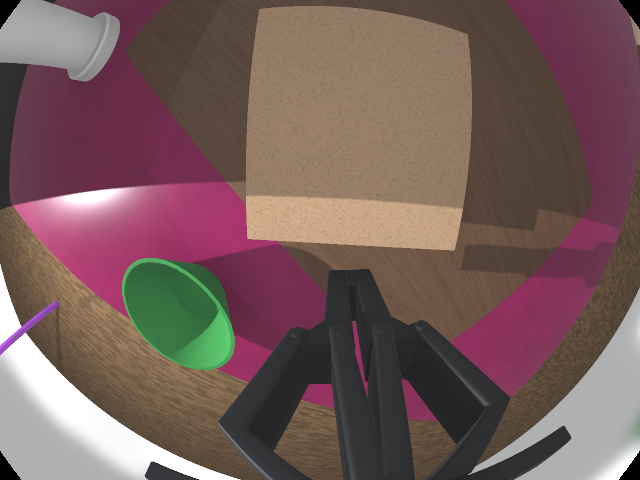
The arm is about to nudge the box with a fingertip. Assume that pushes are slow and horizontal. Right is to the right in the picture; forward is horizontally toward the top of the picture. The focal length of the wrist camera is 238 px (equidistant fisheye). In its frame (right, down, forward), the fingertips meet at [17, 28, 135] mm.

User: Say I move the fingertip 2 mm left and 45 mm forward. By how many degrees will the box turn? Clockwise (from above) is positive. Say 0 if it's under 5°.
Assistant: 0
